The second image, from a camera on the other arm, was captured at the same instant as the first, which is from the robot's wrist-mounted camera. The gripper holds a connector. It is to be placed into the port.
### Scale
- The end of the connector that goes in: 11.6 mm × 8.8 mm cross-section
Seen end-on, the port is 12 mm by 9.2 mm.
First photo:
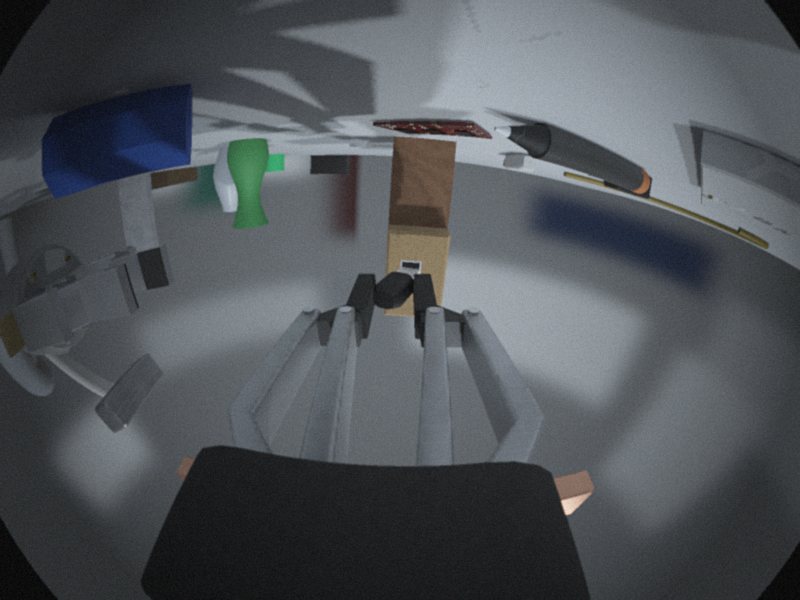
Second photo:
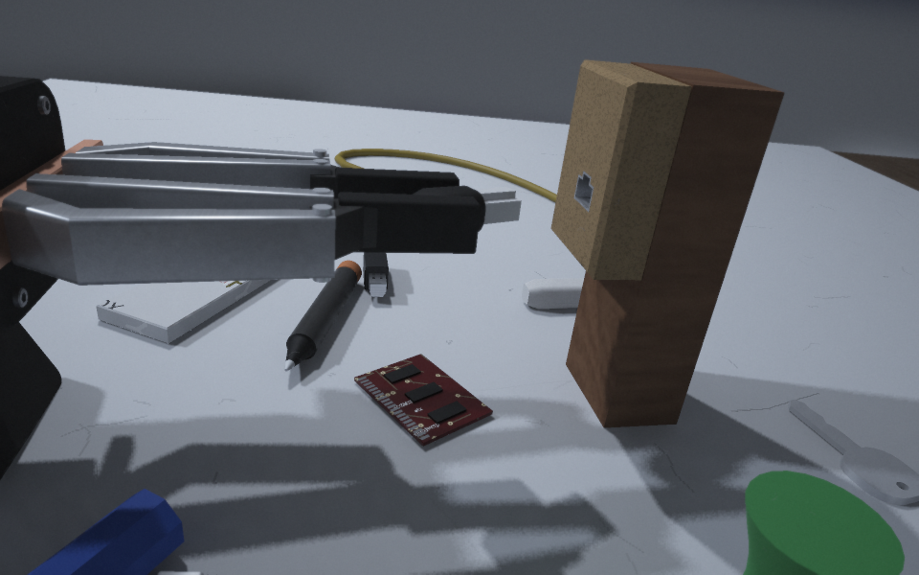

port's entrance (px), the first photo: (410, 267)
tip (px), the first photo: (410, 273)
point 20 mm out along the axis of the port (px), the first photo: (411, 278)
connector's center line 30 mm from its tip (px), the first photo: (389, 294)
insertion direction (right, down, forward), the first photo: [0.00, -0.43, 0.90]
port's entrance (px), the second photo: (583, 192)
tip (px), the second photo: (509, 205)
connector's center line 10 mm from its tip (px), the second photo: (484, 207)
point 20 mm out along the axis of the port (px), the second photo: (525, 190)
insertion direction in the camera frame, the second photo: [0.97, 0.00, 0.23]
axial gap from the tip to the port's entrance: 25 mm
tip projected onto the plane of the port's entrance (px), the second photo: (581, 207)
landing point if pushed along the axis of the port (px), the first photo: (410, 259)
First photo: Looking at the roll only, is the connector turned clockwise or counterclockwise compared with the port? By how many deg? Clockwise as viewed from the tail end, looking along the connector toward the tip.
counterclockwise, 4 degrees
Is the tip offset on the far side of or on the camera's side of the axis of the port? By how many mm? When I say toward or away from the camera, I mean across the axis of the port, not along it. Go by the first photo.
camera's side, 5 mm
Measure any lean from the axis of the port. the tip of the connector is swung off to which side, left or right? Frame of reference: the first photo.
right
